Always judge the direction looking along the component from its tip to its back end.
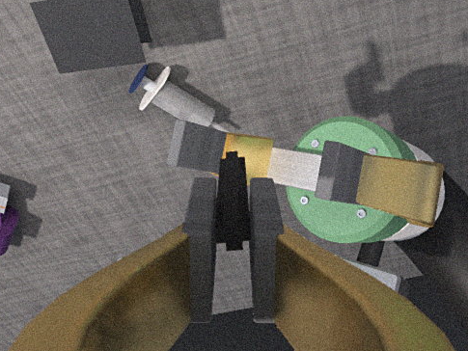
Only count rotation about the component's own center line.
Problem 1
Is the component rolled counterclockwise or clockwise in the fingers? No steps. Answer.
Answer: Clockwise
